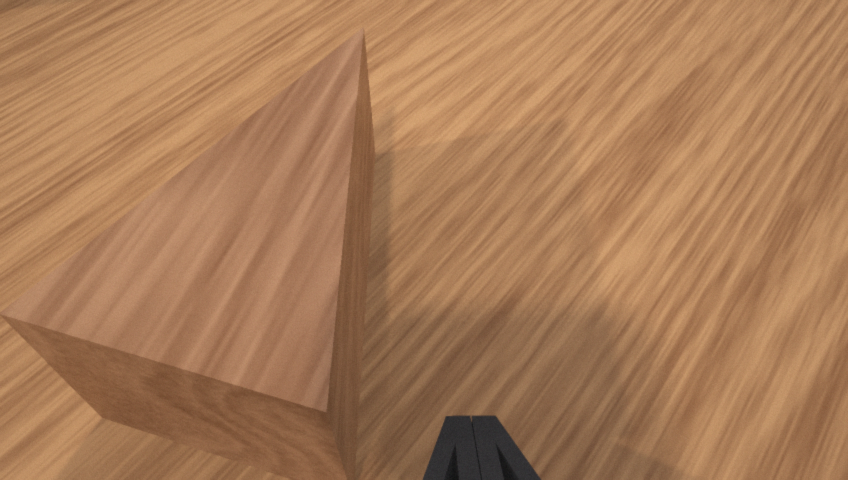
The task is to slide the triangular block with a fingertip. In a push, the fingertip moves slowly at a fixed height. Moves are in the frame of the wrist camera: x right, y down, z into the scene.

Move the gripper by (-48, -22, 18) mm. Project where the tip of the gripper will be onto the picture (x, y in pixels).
(230, 312)

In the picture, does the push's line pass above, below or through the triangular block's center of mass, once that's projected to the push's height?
Below it

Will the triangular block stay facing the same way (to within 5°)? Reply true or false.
false
